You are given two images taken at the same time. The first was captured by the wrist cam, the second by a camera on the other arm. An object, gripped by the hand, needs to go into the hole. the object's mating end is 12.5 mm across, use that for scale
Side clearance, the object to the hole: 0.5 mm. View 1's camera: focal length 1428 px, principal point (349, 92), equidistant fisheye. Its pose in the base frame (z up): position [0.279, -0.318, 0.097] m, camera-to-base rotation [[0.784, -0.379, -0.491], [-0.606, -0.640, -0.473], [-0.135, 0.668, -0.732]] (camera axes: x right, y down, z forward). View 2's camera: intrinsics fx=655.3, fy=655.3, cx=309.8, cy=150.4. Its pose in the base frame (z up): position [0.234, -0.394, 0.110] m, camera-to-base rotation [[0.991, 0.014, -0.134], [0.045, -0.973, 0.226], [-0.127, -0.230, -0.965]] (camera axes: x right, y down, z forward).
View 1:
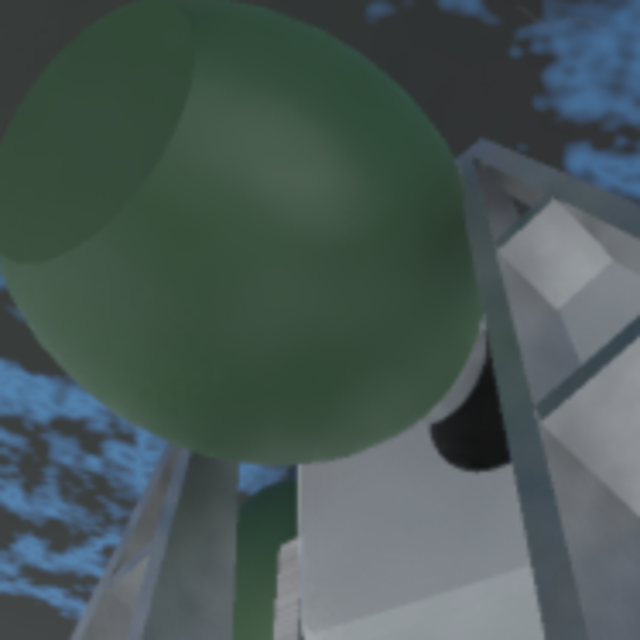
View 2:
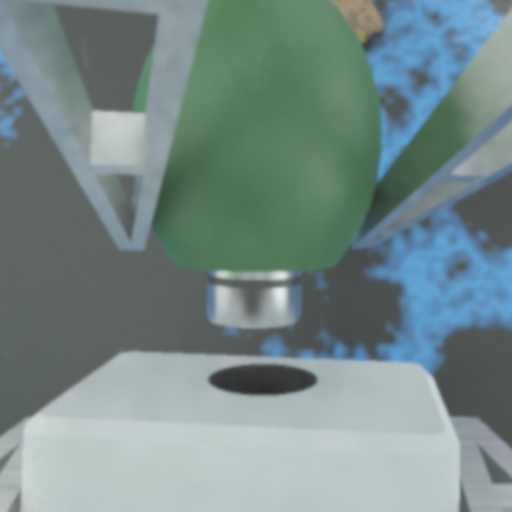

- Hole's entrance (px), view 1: (493, 397)
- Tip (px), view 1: (430, 364)
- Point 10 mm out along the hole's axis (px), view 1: (429, 354)
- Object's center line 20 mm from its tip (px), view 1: (282, 264)
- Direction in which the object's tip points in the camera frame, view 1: [0.62, 0.51, 0.59]
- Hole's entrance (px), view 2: (263, 378)
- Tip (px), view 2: (253, 318)
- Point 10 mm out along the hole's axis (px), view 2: (265, 301)
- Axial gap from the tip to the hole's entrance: 7.6 mm
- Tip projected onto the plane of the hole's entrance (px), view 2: (252, 376)
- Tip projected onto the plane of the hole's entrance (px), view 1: (478, 396)
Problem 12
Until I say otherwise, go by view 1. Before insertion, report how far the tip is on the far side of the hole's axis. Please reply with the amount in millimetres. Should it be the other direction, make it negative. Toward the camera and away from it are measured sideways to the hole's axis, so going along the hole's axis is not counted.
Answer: +1.6
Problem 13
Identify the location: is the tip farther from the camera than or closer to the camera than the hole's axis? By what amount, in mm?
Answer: 1.6 mm farther
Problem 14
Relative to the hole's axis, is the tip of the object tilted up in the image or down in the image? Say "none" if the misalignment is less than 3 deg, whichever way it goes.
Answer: none
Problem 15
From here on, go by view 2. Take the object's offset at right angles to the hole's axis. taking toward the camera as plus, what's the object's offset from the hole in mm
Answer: -0.9 mm
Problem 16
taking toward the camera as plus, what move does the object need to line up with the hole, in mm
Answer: +0.9 mm
